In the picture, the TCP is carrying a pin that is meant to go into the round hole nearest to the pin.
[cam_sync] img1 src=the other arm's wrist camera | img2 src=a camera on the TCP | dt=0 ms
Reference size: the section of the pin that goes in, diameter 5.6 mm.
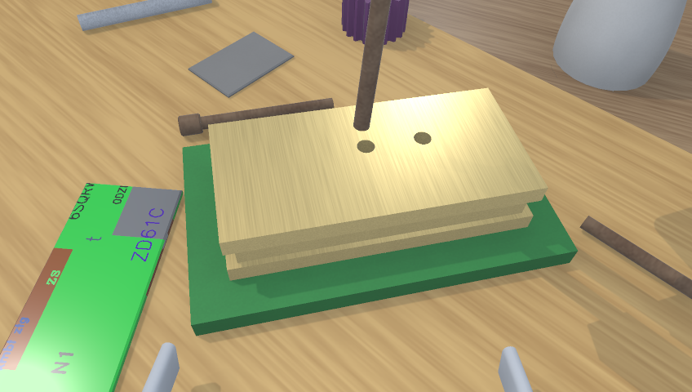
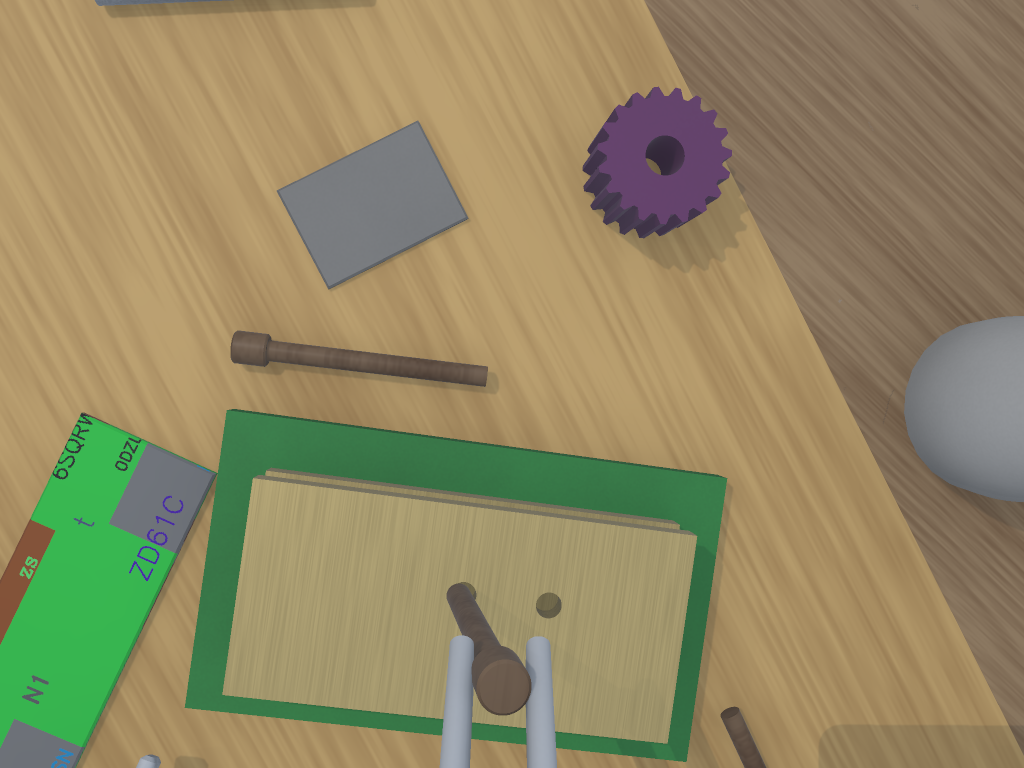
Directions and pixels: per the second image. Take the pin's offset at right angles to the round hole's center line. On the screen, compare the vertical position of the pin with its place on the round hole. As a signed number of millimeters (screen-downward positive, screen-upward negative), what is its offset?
-2 mm
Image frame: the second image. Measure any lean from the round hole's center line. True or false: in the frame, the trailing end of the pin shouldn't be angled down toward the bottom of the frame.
False
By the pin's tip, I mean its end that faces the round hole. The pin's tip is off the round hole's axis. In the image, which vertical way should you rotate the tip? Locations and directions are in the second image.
Up
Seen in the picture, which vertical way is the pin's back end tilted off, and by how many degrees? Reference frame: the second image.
Up, 2°
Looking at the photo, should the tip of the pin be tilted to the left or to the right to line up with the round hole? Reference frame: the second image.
To the right.
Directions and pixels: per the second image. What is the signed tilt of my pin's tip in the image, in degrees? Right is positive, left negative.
-5°
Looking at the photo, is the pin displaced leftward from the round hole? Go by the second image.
Yes
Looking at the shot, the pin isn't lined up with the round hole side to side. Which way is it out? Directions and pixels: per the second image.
Left
